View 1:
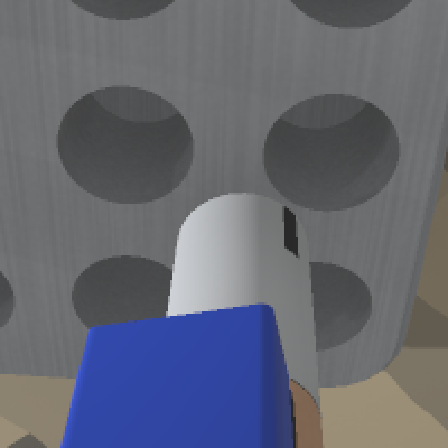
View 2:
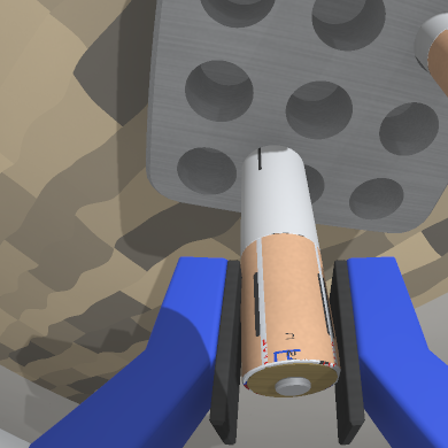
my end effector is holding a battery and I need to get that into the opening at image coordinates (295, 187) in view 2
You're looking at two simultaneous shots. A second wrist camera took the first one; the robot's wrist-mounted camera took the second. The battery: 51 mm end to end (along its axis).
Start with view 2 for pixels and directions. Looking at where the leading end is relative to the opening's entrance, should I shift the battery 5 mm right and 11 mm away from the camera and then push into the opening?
No. Swing the battery's tail end 3 degrees left, pivoting on its leading end. Then make that move, and guide it straight in.

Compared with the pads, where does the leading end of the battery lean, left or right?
Left
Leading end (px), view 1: (242, 246)
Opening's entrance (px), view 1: (331, 155)
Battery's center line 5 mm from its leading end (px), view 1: (241, 274)
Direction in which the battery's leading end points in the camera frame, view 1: [0.03, -0.52, 0.86]
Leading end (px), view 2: (273, 170)
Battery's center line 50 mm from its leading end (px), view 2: (292, 382)
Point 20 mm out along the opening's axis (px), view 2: (298, 245)
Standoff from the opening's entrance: 7 mm
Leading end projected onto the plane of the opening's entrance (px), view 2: (273, 152)
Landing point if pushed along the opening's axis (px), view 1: (242, 209)
